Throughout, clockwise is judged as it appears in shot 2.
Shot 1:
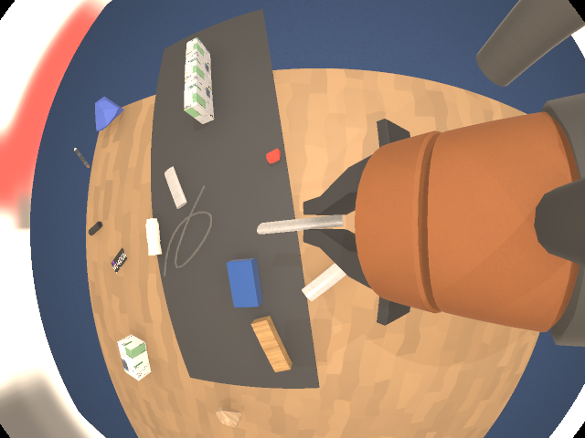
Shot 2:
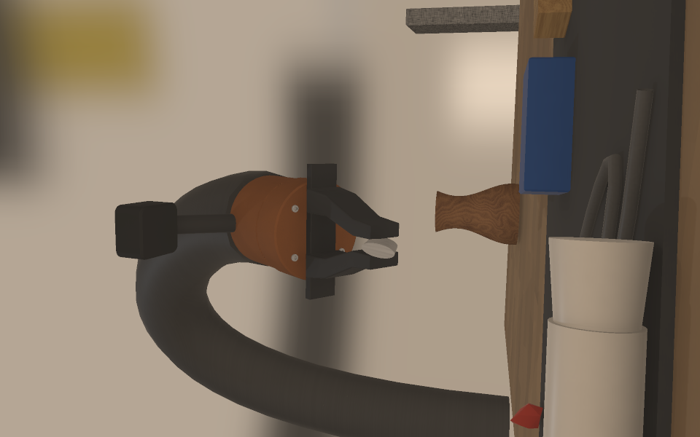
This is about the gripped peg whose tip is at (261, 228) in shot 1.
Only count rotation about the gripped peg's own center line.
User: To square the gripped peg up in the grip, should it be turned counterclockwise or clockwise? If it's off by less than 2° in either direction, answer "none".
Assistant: counterclockwise
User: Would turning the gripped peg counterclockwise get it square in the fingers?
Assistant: yes
